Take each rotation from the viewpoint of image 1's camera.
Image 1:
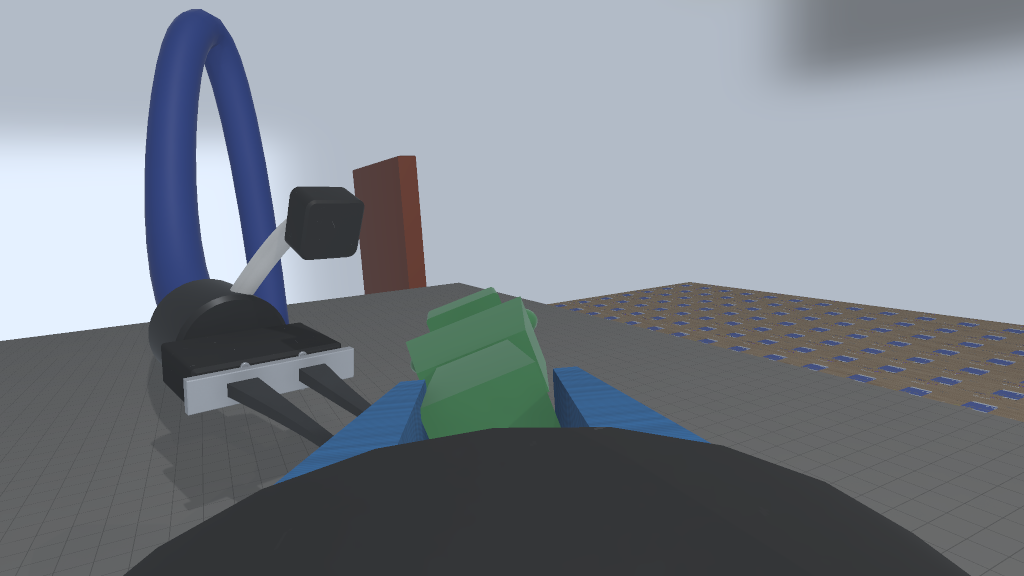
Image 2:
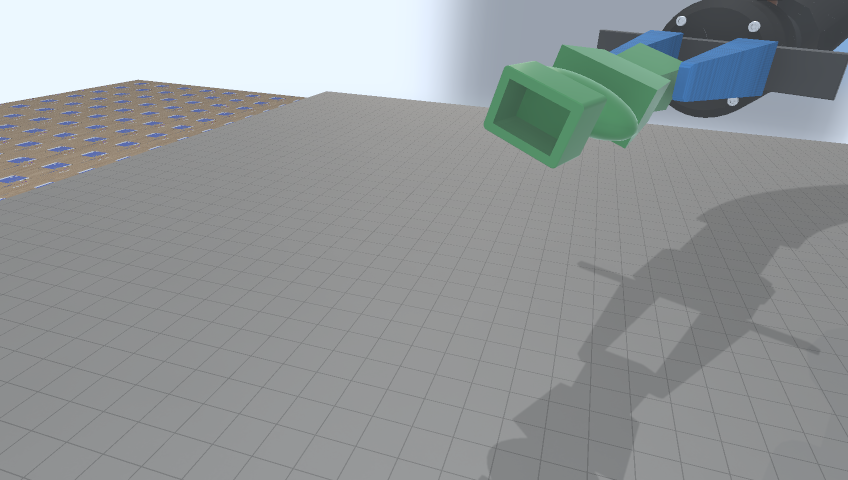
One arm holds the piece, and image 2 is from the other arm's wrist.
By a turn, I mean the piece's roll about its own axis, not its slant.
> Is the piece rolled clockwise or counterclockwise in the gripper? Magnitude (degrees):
counterclockwise, 17°

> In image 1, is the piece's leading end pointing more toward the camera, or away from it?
away
